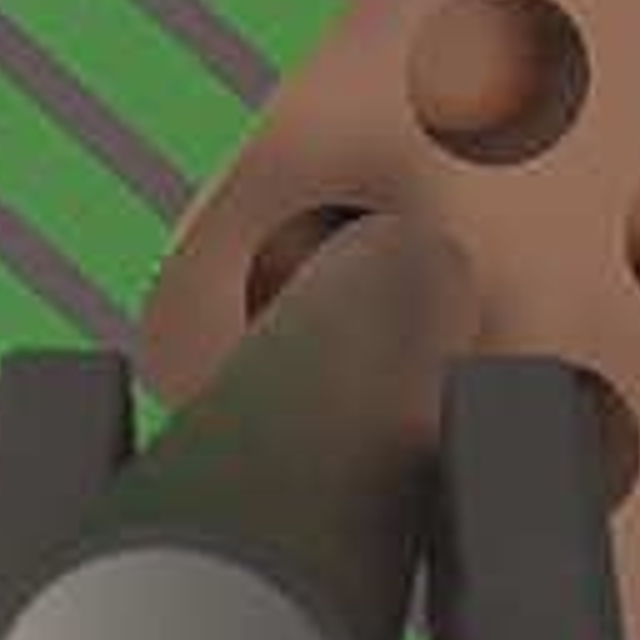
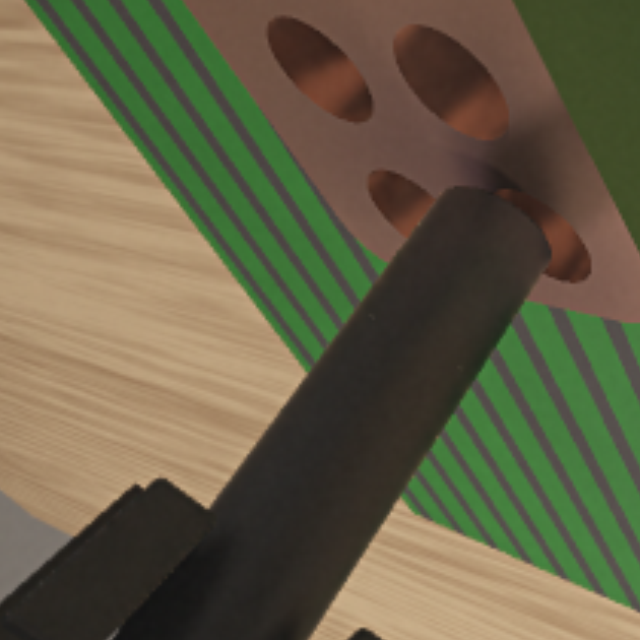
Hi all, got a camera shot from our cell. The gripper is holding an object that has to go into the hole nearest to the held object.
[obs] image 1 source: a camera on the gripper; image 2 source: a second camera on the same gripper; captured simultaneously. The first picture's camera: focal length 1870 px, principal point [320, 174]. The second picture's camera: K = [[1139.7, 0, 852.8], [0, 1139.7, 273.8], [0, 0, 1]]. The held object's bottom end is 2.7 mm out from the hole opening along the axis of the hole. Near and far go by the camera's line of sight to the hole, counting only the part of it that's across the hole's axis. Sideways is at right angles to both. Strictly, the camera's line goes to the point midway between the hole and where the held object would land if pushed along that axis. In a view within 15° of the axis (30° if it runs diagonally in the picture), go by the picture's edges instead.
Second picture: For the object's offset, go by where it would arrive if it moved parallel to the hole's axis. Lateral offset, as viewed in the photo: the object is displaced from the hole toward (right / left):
Left

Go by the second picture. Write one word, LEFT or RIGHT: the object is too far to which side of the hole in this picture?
LEFT

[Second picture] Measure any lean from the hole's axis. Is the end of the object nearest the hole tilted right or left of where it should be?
left

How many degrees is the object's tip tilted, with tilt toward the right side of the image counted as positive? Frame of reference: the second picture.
-8°

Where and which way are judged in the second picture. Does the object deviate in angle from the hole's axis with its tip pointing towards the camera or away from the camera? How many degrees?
0°
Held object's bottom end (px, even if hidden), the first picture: [391, 302]
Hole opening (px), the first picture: [335, 295]
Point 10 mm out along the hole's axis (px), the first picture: [338, 315]
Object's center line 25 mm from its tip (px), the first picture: [362, 358]
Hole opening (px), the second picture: [539, 237]
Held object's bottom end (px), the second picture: [498, 225]
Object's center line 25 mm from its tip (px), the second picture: [393, 377]
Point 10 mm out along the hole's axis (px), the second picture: [493, 287]
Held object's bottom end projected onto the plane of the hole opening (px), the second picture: [511, 211]
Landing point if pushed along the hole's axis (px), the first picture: [389, 297]
